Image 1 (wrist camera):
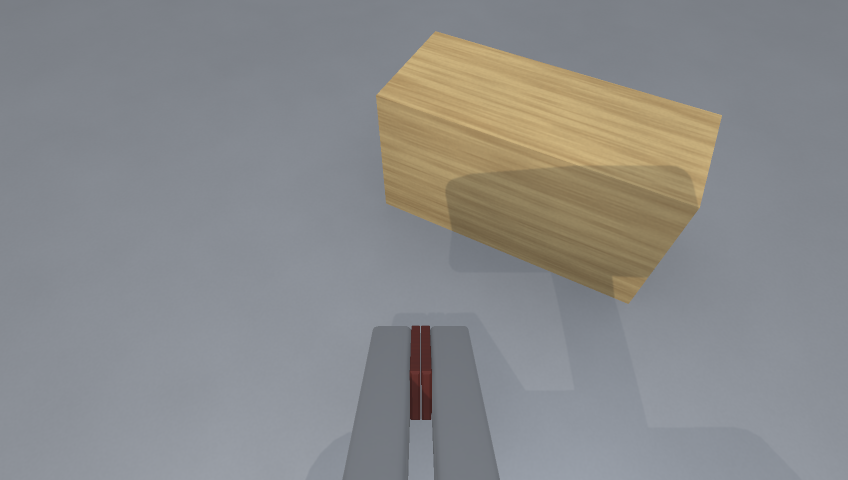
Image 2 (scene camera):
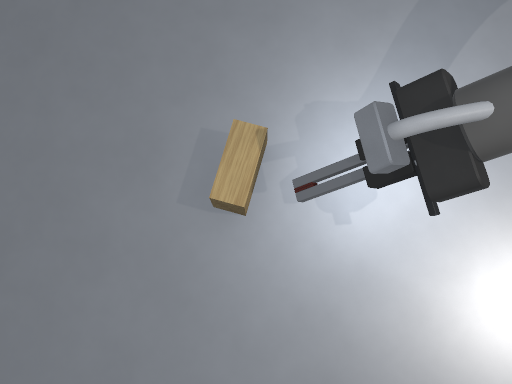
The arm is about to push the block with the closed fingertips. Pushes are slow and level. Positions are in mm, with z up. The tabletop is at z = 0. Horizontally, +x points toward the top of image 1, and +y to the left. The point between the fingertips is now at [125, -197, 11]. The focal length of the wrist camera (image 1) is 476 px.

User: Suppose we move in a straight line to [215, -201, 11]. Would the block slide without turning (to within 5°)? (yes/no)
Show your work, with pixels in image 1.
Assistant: The push goes from [420, 346] to [433, 114].
In image 1, it goes mostly up.
The center of mass is at [530, 165]. Projected to the push's height, it's at [524, 189].
The push's line passes left of the center of mass.
Pushing up, left of the center of mass, turns it clockwise.
Answer: no

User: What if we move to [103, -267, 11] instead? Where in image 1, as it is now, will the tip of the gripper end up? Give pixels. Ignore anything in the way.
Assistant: [727, 438]

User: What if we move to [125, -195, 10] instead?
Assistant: [413, 348]

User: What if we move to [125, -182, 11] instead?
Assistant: [361, 345]
